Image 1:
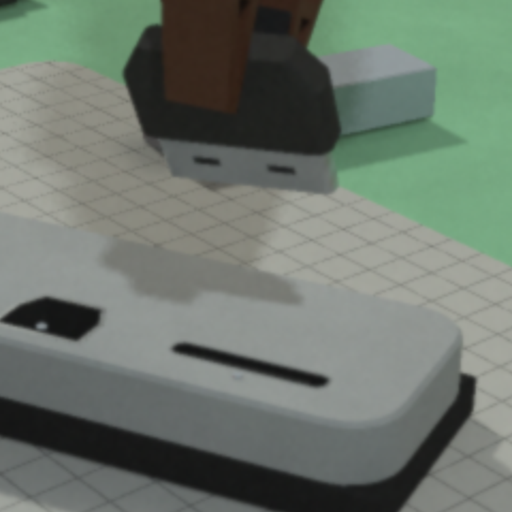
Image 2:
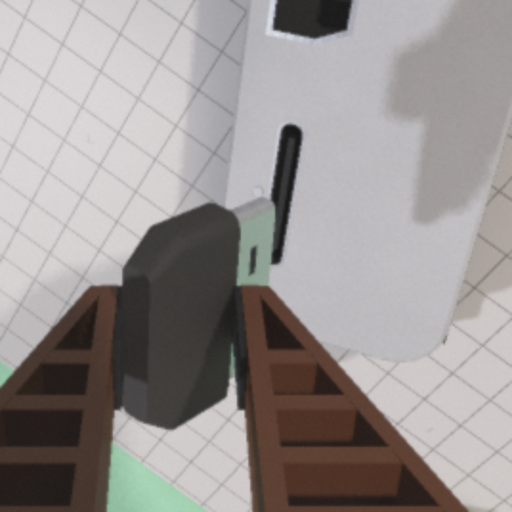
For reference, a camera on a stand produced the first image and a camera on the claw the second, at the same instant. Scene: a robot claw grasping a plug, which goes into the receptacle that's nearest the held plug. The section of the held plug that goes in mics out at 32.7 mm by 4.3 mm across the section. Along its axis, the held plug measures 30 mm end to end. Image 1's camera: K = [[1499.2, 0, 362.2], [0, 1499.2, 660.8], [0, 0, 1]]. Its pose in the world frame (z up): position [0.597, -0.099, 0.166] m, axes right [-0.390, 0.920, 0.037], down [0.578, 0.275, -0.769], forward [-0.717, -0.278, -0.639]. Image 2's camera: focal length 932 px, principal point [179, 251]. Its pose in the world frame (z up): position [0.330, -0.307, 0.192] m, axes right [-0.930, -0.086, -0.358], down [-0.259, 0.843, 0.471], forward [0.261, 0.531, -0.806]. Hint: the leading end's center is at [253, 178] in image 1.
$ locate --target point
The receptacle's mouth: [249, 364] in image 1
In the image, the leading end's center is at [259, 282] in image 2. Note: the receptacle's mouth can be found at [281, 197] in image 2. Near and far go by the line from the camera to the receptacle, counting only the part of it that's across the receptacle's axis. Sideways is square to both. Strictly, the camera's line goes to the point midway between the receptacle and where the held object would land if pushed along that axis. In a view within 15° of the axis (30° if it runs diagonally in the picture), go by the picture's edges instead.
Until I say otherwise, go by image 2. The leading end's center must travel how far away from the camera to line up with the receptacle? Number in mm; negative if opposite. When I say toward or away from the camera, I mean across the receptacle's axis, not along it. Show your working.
Image 2: leading end at [259, 282], receptacle at [281, 197]
Image 1: leading end at [253, 178], receptacle at [249, 364]
Let g be the gap along the axis, d the offset away from image 2's camera, and s the offset to the right in image 2
s ≈ 4.9 mm
In image 2 it looks 14.6 mm out along the axis: 0.5 g + 0.87 d - 0.02 s = 14.6
In image 1 it looks 33.3 mm out along the axis: 0.88 g - 0.34 d + 0.34 s = 33.3
Solving: g = 34.8 mm, d = -3.1 mm
Answer: 3.1
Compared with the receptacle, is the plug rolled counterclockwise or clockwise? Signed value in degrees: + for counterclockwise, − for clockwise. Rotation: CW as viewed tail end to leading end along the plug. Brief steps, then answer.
Across its leading end, its midline runs from [252, 359] to [267, 198]
Matched to the receptacle, that would run from [247, 356] to [273, 201]
So it's rolled about 5° counterclockwise
Answer: 5
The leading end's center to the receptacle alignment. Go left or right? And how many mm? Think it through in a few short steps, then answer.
Leading end at [259, 282], receptacle at [281, 197]
Gap along the axis ≈ 34.8 mm
Pushed straight in, it lands at [308, 197]
Its miss has a component of 23.7 px right
Scale that way ≈ 4.87 px/mm
Offset = 23.7 / 4.87 = 4.9 mm
Answer: left, 4.9 mm
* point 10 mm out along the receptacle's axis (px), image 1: [248, 317]
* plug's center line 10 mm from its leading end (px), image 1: [241, 135]
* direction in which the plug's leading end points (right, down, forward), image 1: [0.14, 0.47, 0.87]
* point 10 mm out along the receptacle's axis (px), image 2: [267, 218]
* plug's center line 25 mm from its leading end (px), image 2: [156, 335]
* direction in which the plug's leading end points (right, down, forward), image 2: [0.70, -0.31, 0.64]
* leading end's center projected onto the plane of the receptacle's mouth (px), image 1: [255, 350]
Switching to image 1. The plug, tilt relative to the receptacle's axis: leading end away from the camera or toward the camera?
away
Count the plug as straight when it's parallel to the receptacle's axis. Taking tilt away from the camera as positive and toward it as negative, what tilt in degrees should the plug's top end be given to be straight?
+21°
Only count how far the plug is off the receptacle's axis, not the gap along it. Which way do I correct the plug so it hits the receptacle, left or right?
left
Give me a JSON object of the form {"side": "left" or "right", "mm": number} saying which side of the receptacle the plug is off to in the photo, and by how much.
{"side": "right", "mm": 1.2}
